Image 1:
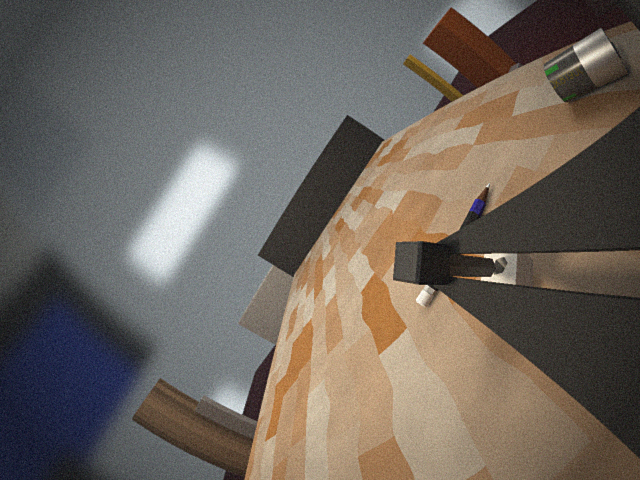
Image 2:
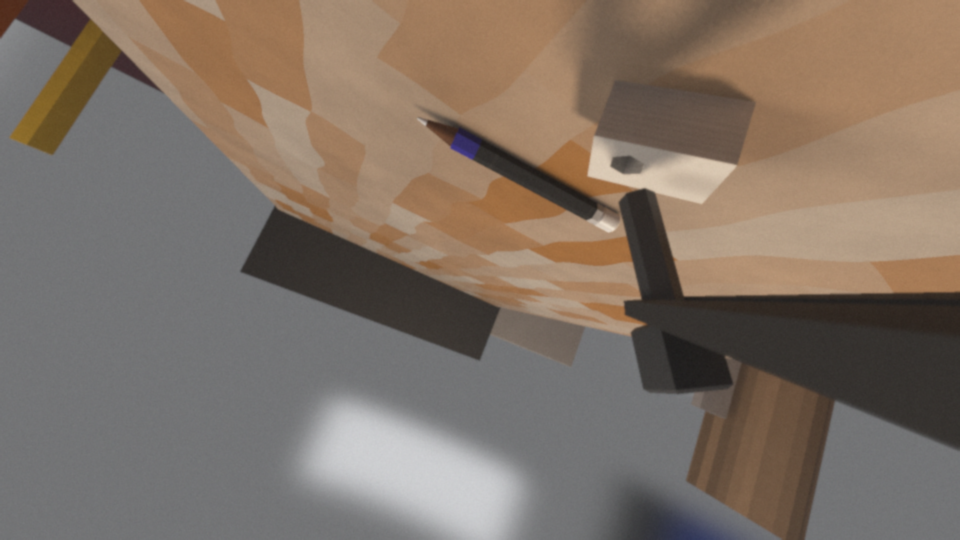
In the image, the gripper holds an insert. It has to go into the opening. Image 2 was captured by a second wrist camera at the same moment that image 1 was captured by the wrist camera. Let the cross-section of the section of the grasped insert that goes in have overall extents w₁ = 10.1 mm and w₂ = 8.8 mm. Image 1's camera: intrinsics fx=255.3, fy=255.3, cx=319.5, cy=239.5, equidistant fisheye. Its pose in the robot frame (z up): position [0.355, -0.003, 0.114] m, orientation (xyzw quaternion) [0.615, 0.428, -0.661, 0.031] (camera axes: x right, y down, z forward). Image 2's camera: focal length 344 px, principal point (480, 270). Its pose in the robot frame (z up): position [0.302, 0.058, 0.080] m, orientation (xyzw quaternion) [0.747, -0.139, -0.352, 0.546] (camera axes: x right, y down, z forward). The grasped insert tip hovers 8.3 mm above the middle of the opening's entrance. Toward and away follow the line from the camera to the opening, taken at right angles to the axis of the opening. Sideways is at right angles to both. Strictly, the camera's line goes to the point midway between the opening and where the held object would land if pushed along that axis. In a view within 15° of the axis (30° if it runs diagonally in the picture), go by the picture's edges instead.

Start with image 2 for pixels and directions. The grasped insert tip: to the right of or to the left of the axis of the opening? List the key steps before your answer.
Tip at (636, 196), opening at (626, 165)
Gap along the axis ≈ 8.3 mm
Pushed straight in, it lands at (644, 171)
Its miss has a component of 19.3 px right
Scale that way ≈ 3.56 px/mm
Offset = 19.3 / 3.56 = 5.4 mm
Answer: right
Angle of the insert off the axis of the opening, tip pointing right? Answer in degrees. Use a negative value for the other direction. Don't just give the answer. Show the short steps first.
Tip at (636, 196)
50 mm back along its center line: (681, 373)
If it were straight, that would be at (580, 358)
The difference has a component of 100.3 px right
At about 4.25 px/mm, that's 100.3 / 4.25 = 23.6 mm
Its tail end leans asin(23.6 / 50) = 28° that way, so its tip points left
Answer: -28
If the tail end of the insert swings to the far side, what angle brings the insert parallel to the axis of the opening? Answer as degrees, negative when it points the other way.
1
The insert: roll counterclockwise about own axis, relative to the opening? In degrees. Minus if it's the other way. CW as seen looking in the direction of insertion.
-16
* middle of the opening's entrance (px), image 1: (499, 265)
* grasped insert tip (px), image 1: (487, 267)
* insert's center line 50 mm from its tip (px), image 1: (413, 262)
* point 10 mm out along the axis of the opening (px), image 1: (488, 255)
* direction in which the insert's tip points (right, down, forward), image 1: [0.93, 0.10, 0.35]
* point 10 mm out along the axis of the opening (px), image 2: (616, 194)
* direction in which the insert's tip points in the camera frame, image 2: [-0.09, -0.95, 0.31]
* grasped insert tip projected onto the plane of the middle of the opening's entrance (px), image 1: (496, 275)
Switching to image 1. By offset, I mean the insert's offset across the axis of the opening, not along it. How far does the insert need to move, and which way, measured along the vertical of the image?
4.6 mm toward the top
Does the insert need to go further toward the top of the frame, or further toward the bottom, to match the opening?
Further toward the top
